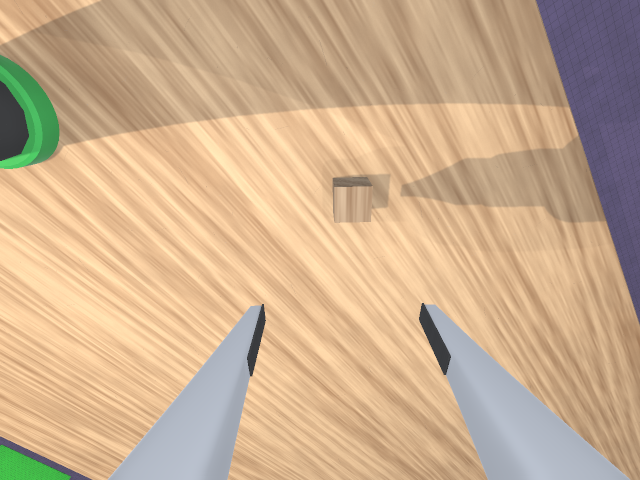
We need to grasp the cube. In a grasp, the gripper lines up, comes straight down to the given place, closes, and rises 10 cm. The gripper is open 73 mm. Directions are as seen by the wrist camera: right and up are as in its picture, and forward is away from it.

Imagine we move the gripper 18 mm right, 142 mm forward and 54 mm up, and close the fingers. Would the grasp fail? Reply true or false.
true

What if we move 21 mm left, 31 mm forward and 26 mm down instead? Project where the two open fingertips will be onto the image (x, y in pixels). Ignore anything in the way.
(239, 344) and (365, 343)
